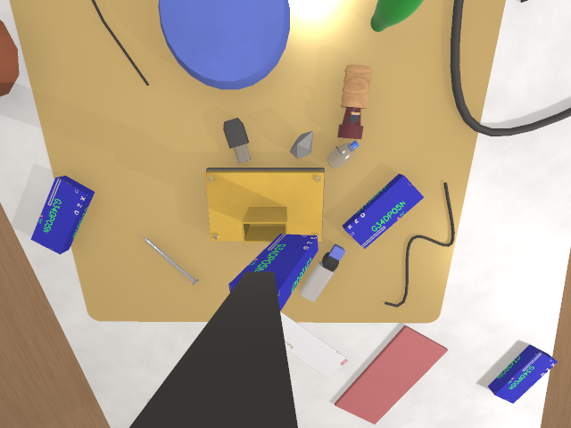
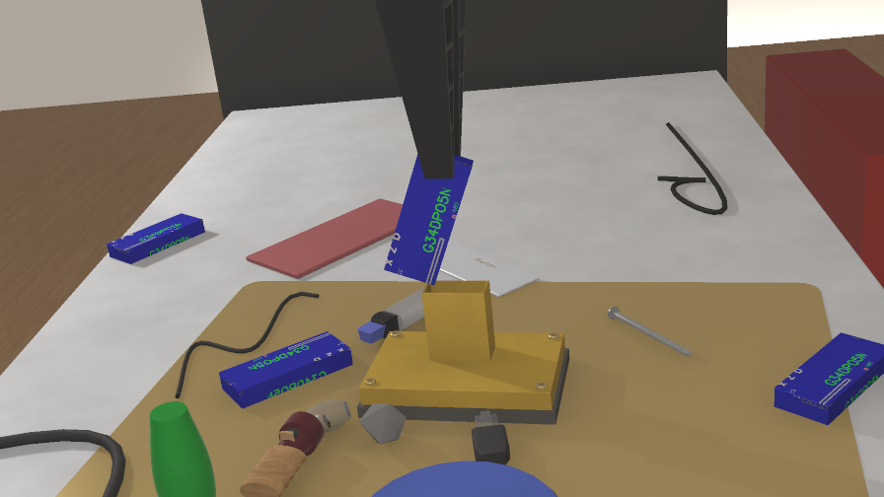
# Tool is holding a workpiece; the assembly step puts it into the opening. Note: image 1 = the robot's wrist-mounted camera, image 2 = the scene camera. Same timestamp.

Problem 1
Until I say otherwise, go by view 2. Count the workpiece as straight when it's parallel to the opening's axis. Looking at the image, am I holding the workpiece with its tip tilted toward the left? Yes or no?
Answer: Yes

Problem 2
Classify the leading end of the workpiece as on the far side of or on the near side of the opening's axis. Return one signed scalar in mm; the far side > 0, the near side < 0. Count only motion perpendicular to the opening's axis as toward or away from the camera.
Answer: +12.5

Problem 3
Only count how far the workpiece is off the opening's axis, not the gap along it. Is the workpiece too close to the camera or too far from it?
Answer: Too far

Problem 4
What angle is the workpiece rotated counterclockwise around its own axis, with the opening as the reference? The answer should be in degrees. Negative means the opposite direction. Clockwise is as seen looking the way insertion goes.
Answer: +6.2

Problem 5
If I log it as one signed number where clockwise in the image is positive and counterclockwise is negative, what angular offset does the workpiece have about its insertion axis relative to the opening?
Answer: -6.2°

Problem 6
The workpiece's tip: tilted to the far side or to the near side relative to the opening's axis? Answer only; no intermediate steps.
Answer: Far side

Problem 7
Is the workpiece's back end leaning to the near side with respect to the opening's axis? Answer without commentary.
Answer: Yes
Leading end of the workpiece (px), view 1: [299, 241]
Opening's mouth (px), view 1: [264, 232]
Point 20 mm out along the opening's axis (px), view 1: [262, 242]
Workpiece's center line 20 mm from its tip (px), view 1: [290, 252]
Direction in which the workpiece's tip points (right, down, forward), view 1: [0.37, -0.31, 0.87]
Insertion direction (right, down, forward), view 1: [0.00, -0.30, 0.95]
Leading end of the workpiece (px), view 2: [410, 273]
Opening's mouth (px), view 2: [455, 286]
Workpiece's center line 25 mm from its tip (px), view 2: [422, 235]
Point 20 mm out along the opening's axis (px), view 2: [452, 254]
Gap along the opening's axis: 5.6 mm
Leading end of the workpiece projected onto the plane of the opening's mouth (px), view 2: [411, 282]
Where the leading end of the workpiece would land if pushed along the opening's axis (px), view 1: [298, 238]

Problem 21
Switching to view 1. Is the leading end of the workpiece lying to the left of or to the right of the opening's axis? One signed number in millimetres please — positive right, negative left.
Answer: +27.3

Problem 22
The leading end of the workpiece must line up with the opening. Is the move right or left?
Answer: Left
